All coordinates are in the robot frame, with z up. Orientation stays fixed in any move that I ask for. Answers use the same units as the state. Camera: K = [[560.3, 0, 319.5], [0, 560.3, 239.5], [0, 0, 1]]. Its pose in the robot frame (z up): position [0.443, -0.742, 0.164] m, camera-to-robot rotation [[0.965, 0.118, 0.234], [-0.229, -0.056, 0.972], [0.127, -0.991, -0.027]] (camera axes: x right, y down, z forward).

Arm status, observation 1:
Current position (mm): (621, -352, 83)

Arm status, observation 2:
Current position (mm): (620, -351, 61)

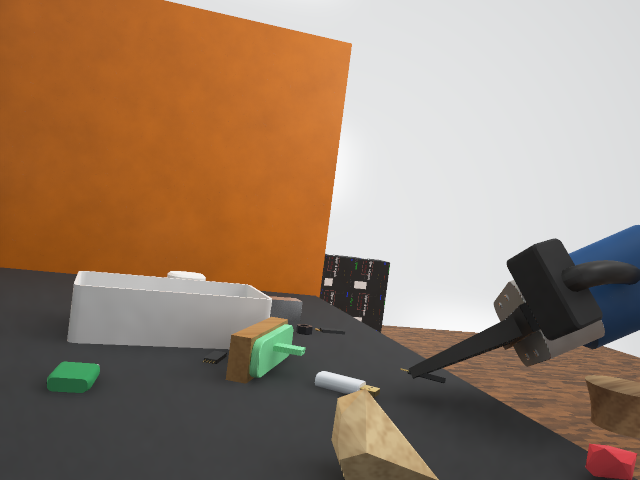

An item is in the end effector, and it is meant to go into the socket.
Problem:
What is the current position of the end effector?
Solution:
(620, -351, 61)
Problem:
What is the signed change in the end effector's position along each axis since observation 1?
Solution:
(-1, 1, -22)
